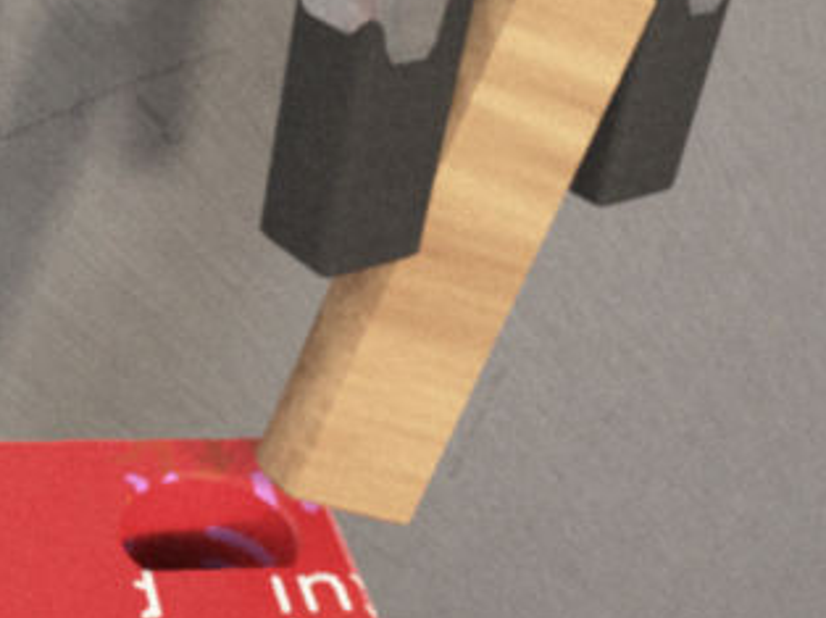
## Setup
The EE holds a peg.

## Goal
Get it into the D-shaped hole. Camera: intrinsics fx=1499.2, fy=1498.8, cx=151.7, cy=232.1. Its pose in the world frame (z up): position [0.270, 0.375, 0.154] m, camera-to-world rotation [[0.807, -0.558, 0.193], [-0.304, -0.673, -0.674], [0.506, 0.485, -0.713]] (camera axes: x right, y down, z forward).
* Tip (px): [329, 491]
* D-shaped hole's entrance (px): [207, 530]
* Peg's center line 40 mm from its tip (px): [524, 66]
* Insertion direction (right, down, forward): [-0.11, 0.88, 0.47]
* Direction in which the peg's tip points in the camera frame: [-0.37, 0.90, 0.21]
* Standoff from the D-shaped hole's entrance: 4 mm
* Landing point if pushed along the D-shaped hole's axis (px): [323, 522]
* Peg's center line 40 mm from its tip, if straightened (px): [417, 65]
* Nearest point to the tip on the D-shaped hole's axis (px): [213, 497]

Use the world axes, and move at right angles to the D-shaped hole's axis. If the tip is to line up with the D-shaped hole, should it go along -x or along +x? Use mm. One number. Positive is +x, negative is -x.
-9

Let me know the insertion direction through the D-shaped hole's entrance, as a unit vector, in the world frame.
[-0.49, -0.87, 0.04]

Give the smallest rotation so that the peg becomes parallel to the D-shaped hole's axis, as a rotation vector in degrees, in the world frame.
[4, -1, 21]

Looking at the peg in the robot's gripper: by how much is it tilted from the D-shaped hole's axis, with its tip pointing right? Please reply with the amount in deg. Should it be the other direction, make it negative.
-13.0

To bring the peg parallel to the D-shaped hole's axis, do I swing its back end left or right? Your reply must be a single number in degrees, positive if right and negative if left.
-13.0

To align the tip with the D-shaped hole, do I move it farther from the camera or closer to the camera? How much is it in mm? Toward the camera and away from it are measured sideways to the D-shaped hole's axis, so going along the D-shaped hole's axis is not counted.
Closer, 4 mm

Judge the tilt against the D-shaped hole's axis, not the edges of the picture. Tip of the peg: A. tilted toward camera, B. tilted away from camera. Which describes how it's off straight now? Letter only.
A

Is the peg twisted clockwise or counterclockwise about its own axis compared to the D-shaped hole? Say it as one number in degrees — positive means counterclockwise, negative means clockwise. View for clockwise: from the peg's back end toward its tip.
+4.4

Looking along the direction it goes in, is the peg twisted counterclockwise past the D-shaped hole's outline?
Yes.
